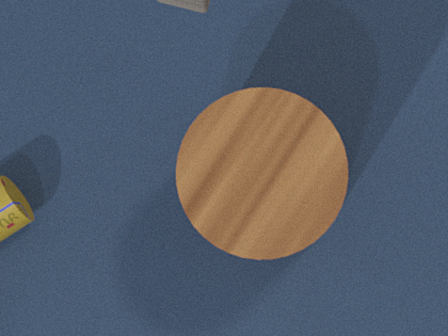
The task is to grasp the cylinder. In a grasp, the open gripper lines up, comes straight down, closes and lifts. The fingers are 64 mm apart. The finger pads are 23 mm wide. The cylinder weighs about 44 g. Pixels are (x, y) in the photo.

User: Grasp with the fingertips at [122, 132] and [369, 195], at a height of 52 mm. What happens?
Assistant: The fingers miss it, and close on air.
